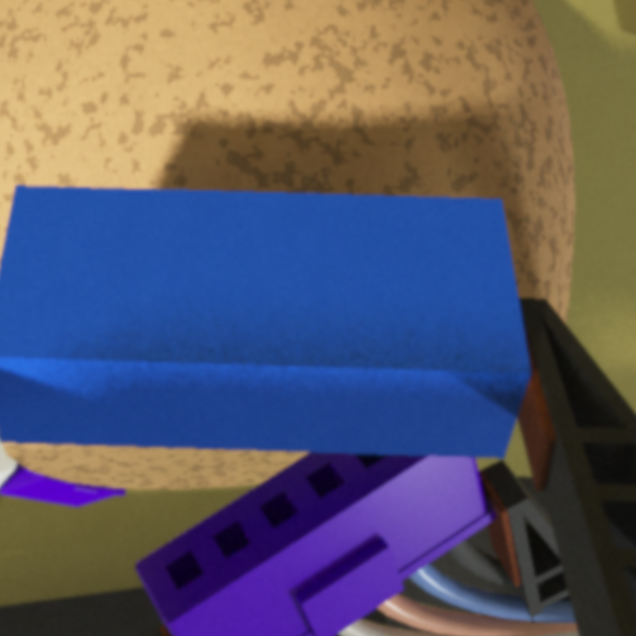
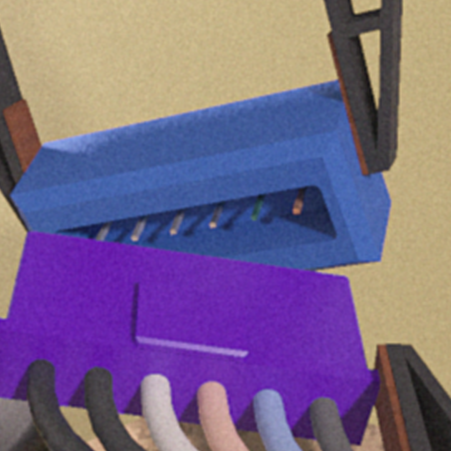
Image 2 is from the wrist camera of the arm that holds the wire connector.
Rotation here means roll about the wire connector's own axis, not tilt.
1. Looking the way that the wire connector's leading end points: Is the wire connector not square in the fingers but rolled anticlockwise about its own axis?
No
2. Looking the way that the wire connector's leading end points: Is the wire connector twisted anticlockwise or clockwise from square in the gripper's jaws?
Clockwise
